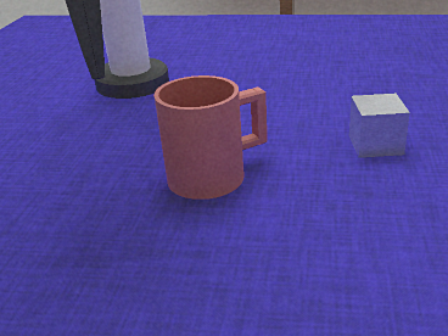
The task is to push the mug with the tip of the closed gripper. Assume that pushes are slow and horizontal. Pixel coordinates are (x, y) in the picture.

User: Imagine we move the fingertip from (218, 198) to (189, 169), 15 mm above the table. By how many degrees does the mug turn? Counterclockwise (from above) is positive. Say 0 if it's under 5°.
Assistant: -29
